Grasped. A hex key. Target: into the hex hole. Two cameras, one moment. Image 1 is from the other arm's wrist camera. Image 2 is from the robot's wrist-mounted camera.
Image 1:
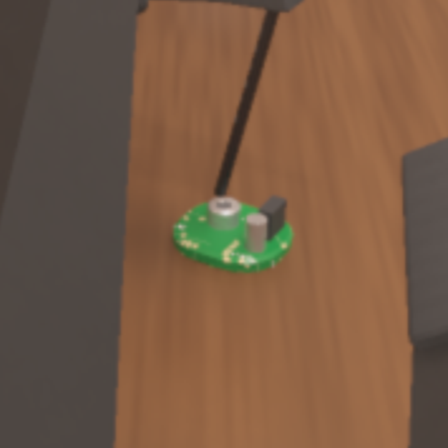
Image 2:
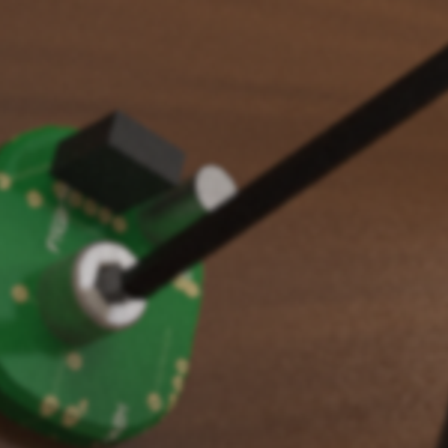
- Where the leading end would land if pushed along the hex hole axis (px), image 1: (218,203)
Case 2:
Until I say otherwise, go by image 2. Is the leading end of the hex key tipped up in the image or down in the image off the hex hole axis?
Down
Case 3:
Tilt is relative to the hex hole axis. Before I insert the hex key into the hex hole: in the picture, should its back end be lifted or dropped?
Dropped
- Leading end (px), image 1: (219,194)
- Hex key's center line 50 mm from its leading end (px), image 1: (268,24)
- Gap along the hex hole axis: 3 mm
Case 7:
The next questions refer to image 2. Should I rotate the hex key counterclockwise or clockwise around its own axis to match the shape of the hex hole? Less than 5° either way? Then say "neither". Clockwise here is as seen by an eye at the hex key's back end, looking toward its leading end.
neither
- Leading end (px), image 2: (131,287)
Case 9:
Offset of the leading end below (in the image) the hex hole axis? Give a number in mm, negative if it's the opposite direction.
+1
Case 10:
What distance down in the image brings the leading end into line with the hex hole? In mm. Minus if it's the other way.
-1
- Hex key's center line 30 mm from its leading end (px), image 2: (395,104)
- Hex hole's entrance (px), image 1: (224,204)
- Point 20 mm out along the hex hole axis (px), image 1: (227,134)
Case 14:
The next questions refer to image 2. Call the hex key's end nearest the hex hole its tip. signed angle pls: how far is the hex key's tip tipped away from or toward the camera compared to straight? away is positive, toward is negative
-9.8°
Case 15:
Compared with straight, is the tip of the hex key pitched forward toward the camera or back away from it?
The tip is pitched forward toward the camera.
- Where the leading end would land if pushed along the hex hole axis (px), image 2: (110,297)
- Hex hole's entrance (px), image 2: (113,283)
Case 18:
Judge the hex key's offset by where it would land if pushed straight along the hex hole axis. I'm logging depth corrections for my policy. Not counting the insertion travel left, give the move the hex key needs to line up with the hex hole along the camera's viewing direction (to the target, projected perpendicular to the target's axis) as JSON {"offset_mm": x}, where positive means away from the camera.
{"offset_mm": 1}
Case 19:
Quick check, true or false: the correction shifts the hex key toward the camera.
False
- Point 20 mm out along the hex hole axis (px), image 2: (279,203)
